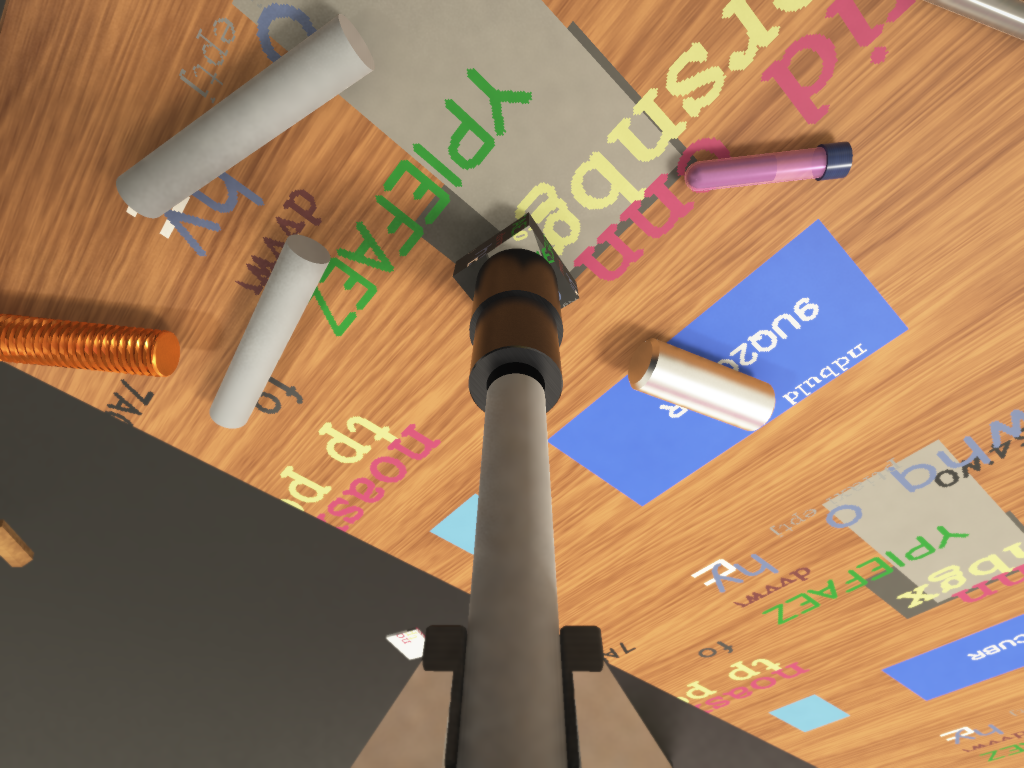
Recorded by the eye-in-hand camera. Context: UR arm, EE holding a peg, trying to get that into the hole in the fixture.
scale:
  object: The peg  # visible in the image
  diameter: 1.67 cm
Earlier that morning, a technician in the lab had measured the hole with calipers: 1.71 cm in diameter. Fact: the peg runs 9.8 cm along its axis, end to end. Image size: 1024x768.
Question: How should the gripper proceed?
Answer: Move the peg 1 mm toward the camera. Then push it straight in.

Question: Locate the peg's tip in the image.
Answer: (515, 397)

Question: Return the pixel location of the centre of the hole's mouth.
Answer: (515, 386)

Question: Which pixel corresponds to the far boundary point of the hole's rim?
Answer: (515, 409)

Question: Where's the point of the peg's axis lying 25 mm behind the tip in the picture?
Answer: (515, 458)

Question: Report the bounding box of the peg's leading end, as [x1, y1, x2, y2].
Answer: [486, 373, 544, 420]

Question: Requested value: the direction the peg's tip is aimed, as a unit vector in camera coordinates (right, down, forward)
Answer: [0.00, -0.59, 0.81]

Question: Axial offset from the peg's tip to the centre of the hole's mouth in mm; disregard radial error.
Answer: 4 mm

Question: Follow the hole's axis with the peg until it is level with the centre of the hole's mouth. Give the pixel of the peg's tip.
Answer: (515, 388)

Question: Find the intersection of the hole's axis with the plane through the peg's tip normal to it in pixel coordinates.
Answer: (515, 395)
